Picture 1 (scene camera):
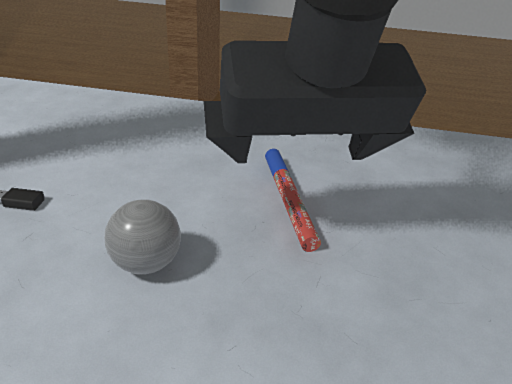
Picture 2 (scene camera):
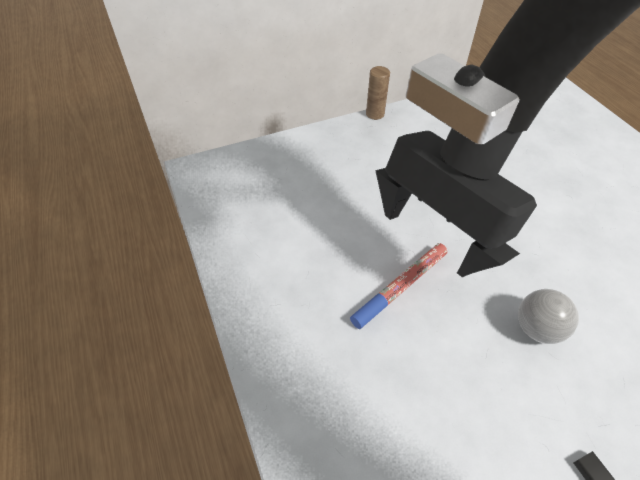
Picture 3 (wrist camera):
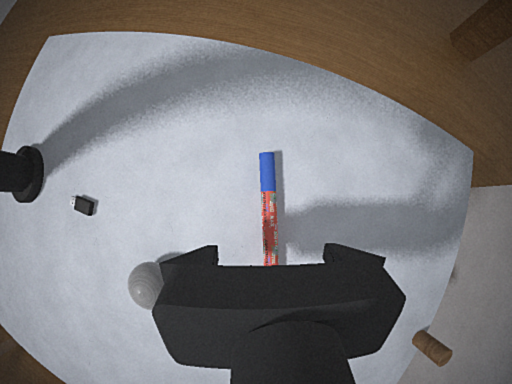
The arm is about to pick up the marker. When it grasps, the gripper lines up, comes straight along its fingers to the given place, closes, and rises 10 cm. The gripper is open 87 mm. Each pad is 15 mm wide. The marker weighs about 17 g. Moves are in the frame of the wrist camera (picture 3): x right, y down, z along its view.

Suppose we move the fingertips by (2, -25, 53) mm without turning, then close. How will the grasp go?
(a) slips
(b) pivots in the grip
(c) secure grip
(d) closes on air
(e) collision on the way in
c
